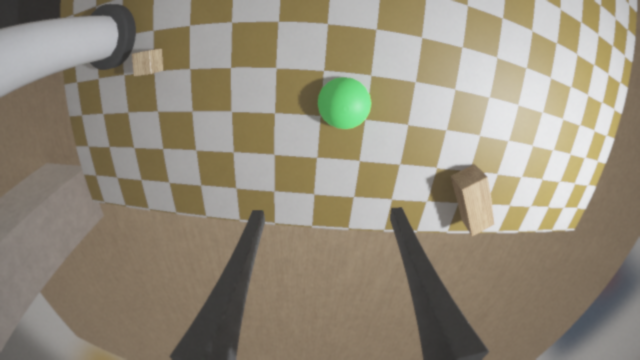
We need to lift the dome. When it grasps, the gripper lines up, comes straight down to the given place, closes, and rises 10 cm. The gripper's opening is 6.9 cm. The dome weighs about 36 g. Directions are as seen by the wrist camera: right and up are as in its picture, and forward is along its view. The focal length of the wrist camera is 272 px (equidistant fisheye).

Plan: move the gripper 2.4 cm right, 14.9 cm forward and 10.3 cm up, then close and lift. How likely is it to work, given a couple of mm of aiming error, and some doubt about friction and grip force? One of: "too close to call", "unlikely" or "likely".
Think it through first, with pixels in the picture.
Open fingertips: (313, 105) and (375, 104)
Their height above the table: 1.0 cm
Way in: clear.
The fingers overlap it by 2.0 cm from their tips.
Width at the pads: 5.7 cm
Once gripped, the pads press on it about 20° from head-on.
Weight: about 36 g
Center of mass: (345, 105), 0.0 cm horizontally from the middle of where it's gripped
The pads can hold that.
Answer: likely
